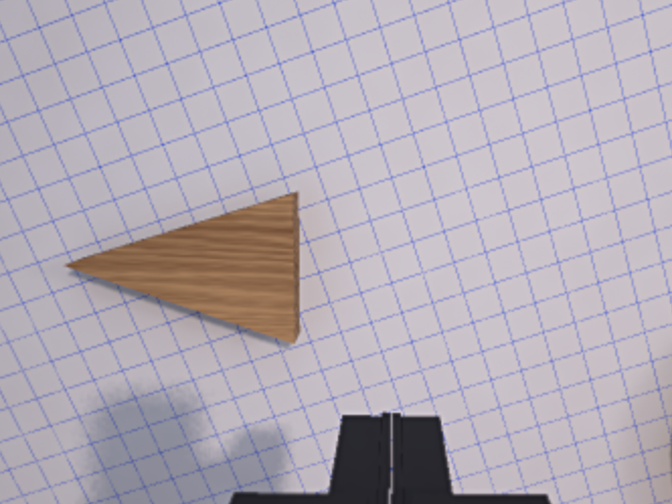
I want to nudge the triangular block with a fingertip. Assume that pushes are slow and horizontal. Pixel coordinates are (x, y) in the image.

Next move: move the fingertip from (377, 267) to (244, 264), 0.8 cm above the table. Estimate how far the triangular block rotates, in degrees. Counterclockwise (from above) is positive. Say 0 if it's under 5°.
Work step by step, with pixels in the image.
In the image, it goes mostly left.
The center of mass is at (222, 265).
The push's line passes through the center of mass.
Pushing left, through the center of mass, slides it with almost no turn.
Answer: 0
